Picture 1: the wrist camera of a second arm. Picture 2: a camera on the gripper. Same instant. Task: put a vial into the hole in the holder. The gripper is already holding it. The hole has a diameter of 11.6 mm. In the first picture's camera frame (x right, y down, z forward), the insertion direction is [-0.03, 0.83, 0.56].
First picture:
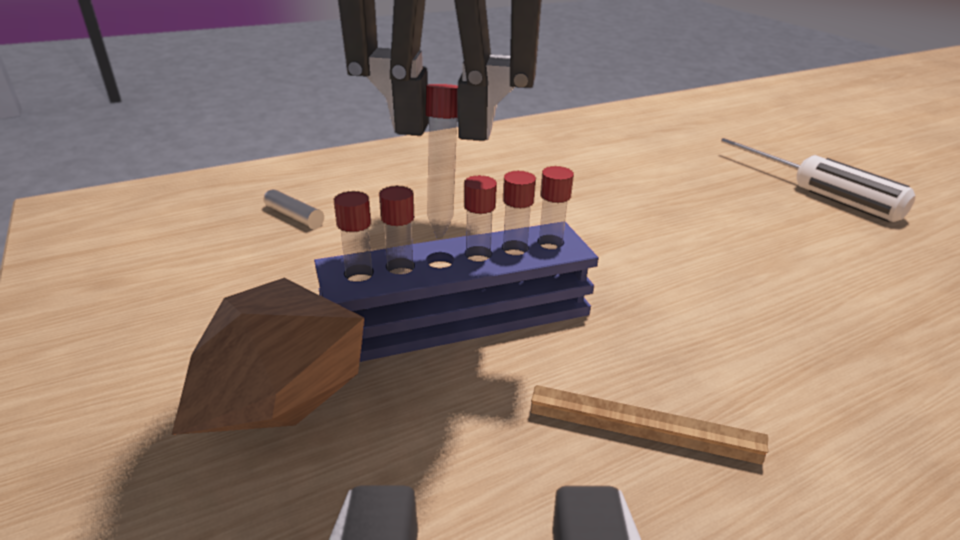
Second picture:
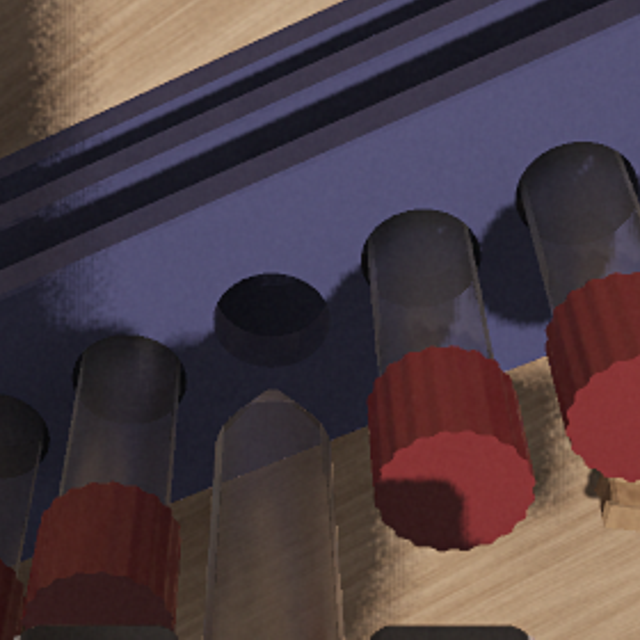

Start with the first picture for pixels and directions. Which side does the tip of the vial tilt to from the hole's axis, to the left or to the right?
Left
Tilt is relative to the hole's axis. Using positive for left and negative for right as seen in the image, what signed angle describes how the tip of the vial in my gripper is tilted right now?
2°
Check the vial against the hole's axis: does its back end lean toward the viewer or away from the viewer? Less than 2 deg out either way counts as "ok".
Away
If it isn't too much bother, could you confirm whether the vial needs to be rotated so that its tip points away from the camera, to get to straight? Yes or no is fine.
Yes
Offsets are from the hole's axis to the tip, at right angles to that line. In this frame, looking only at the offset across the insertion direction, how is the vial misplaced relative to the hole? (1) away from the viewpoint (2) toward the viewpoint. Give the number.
2
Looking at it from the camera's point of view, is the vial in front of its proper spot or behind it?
front
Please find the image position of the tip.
[439, 237]
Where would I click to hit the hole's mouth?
[440, 259]
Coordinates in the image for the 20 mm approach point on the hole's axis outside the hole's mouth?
[439, 215]
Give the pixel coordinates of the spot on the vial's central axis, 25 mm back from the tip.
[441, 174]
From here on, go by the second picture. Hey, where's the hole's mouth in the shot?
[271, 321]
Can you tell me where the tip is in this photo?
[272, 401]
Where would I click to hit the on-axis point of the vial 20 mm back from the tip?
[273, 523]
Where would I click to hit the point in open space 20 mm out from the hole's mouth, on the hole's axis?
[271, 461]
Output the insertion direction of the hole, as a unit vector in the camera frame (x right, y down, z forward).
[0.00, -0.48, 0.88]
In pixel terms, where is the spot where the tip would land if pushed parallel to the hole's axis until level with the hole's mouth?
[272, 330]
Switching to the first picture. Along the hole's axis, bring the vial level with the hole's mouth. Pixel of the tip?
[439, 260]
